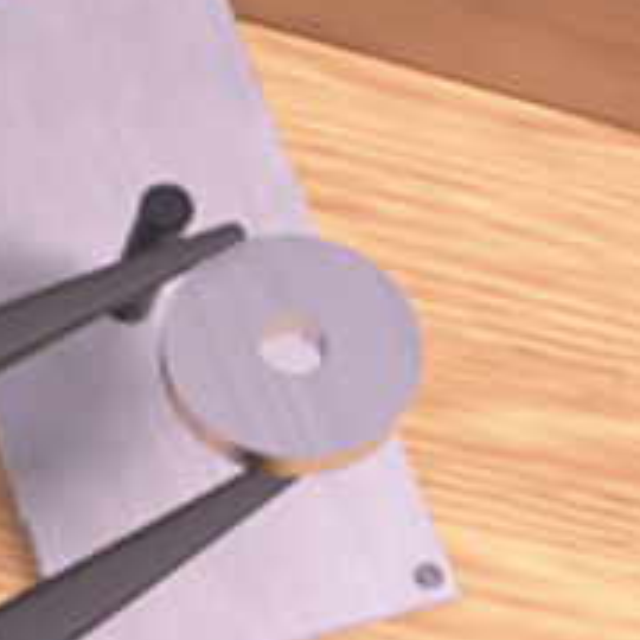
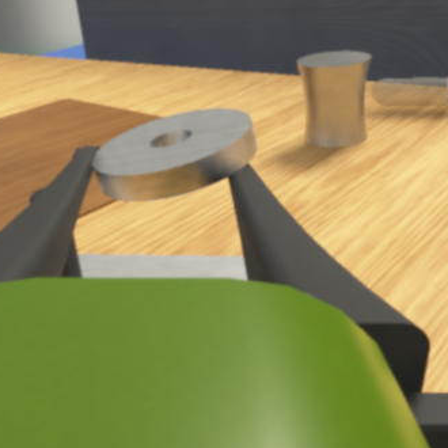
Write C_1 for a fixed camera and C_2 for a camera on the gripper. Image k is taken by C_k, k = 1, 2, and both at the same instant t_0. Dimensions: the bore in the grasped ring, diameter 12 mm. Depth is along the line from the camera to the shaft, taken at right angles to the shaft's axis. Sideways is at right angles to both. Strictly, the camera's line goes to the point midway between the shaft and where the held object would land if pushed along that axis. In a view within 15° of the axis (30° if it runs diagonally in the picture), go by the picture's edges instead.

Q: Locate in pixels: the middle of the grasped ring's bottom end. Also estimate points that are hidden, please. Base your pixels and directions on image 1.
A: (286, 364)
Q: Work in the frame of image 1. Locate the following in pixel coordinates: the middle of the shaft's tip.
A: (167, 205)
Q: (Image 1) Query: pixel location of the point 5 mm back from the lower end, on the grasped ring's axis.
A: (291, 350)
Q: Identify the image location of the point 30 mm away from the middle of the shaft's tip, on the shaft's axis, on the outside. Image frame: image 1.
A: (198, 128)
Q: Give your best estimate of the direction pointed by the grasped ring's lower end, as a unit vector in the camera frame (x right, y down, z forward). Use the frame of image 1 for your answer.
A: [0.07, 0.43, 0.90]
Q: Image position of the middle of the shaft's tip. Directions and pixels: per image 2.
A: (46, 192)
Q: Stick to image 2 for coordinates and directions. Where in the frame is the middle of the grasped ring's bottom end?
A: (177, 163)
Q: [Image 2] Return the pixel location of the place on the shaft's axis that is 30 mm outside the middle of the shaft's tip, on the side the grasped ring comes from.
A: (24, 90)
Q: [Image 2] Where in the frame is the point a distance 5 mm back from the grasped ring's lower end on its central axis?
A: (173, 147)
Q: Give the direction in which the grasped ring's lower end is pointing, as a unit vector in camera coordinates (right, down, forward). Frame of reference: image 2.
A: [0.26, 0.90, 0.35]
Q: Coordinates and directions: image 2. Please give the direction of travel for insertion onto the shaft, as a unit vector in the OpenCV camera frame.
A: [0.12, 0.93, 0.35]
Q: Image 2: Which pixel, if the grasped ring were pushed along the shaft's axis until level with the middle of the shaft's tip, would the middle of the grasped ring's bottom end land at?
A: (179, 177)
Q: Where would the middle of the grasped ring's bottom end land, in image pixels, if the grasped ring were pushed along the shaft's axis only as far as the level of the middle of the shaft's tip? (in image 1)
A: (281, 373)
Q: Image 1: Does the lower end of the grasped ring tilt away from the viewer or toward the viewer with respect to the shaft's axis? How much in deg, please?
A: Toward, 4.4 degrees
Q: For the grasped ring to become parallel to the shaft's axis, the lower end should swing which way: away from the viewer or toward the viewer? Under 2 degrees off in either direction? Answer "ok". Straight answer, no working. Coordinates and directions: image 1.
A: Away
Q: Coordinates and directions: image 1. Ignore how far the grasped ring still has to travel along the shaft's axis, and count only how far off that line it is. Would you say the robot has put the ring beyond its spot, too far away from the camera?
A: No
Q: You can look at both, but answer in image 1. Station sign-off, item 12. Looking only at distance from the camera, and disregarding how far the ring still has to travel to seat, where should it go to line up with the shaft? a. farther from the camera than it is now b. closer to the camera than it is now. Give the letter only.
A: a
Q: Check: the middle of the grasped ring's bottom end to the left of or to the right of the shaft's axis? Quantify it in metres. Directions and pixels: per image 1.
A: Right, 0.0317 m
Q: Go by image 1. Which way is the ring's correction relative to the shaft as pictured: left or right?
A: Left
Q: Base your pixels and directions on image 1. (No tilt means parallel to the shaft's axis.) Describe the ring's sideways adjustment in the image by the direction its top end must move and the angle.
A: Right, 6.8°
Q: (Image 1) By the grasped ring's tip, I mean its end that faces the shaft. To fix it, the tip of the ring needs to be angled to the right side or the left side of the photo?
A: It needs to be angled to the left side.
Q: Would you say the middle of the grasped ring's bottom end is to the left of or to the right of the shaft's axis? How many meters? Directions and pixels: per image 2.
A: Right, 0.0374 m
